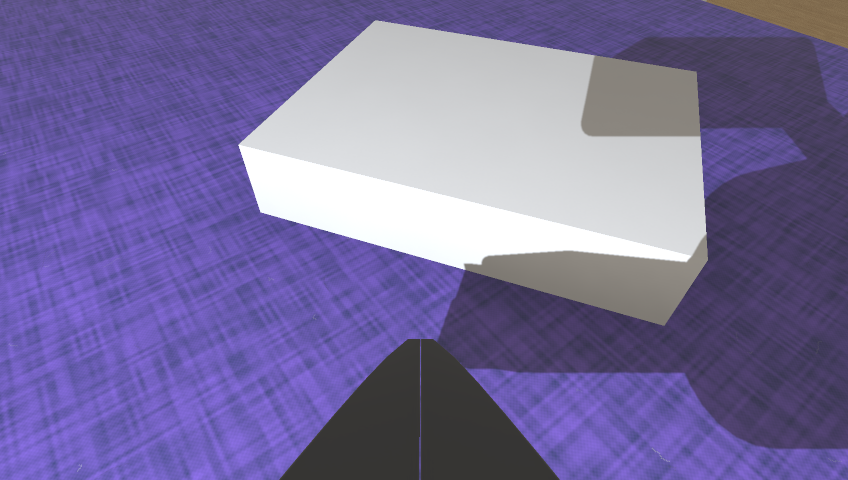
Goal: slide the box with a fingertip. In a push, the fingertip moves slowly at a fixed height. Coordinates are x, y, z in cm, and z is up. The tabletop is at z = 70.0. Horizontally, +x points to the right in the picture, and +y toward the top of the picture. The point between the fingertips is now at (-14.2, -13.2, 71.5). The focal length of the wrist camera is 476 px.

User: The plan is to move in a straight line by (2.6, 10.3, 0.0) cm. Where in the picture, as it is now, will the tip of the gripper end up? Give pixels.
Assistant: (478, 152)

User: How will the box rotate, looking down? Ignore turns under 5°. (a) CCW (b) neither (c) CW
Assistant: b

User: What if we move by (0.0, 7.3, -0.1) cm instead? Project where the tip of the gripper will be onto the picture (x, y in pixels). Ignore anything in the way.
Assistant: (421, 198)

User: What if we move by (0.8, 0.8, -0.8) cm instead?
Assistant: (444, 350)
